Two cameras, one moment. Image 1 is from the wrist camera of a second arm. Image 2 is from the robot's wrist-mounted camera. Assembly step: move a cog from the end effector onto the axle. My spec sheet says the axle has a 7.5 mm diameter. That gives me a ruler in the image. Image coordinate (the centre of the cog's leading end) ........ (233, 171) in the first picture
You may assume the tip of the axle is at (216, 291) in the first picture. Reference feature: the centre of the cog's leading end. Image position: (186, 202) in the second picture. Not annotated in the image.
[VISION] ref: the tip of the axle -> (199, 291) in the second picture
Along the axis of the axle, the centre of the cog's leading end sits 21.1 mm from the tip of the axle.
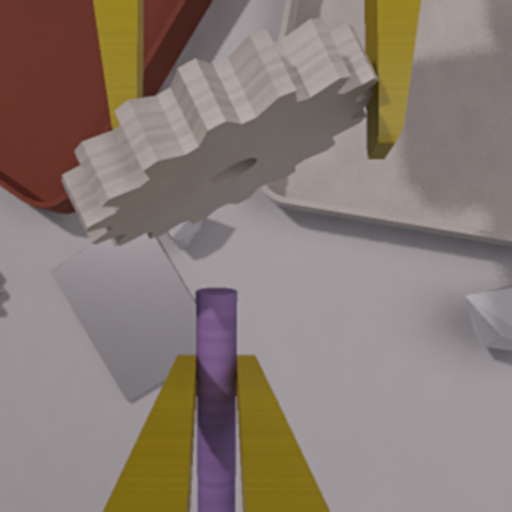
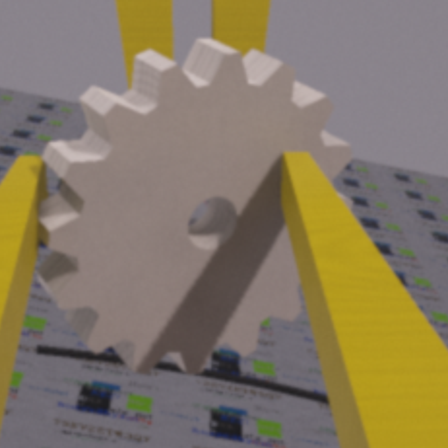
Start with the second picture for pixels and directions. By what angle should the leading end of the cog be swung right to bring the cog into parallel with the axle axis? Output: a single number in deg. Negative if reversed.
26
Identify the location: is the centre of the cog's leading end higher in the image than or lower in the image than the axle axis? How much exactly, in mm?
Higher, 17.5 mm
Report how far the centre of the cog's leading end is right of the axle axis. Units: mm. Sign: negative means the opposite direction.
-2.7
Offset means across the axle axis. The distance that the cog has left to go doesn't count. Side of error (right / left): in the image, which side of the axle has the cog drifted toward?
Left
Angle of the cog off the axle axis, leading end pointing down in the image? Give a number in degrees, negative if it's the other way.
-15
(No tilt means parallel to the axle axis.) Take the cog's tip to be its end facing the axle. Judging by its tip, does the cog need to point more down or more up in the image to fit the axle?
down
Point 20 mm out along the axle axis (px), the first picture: (216, 175)
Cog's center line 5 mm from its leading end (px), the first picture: (218, 140)
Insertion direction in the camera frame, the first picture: [0.00, 0.96, 0.29]
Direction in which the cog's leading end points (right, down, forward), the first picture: [0.44, 0.90, 0.00]
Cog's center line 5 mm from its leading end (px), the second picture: (202, 215)
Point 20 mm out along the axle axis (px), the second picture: (204, 320)
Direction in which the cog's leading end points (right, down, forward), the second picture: [-0.46, -0.34, 0.82]
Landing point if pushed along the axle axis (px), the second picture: (183, 186)
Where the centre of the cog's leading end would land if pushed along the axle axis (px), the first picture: (232, 311)
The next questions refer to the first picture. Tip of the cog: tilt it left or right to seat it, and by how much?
Left by 26°
